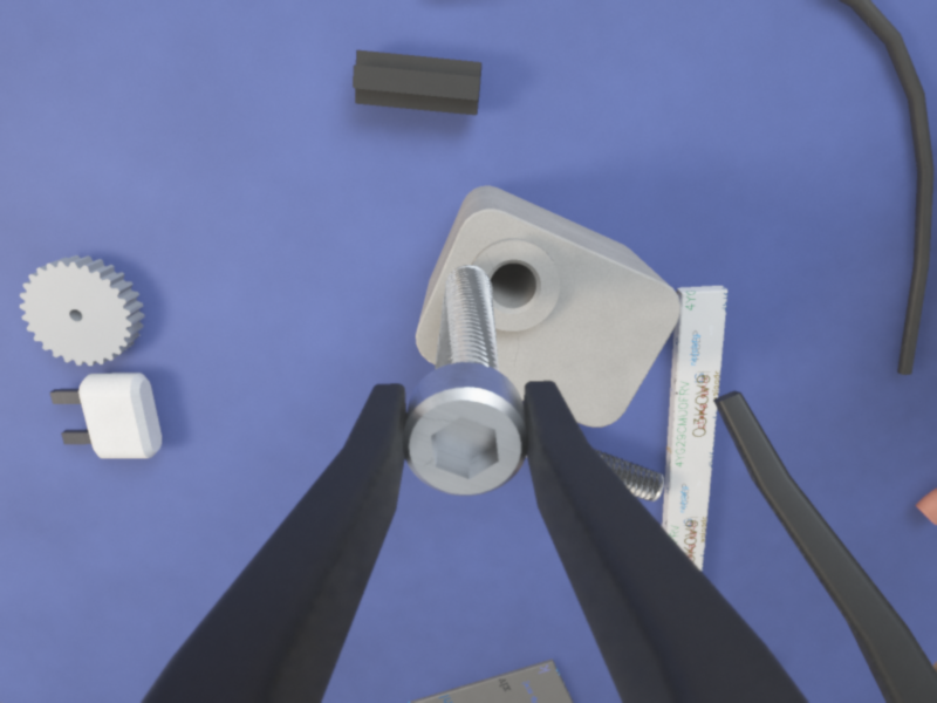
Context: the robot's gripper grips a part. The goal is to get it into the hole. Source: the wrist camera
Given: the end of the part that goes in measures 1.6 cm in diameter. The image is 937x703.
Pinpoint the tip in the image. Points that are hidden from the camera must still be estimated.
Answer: (468, 286)
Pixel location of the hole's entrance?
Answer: (513, 287)
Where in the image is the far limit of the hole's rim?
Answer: (515, 309)
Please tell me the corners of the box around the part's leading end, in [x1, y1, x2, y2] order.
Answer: [447, 266, 489, 306]
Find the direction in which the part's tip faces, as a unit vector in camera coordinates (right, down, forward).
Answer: [0.01, -0.41, 0.91]
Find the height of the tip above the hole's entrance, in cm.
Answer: 0.3
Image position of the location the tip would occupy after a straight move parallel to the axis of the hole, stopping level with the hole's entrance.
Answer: (468, 284)
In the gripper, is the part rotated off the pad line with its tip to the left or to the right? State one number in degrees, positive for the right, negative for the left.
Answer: +1
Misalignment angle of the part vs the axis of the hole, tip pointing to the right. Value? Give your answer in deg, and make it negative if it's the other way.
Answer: 0
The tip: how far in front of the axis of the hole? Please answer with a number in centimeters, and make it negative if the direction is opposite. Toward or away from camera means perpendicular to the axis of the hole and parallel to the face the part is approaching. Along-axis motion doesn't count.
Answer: +0.3
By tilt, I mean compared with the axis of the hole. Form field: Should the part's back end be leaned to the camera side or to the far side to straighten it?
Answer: The back end should be leaned 3° to the camera side.
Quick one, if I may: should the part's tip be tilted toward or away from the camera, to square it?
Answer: Away
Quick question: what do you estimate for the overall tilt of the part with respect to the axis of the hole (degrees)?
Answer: 3
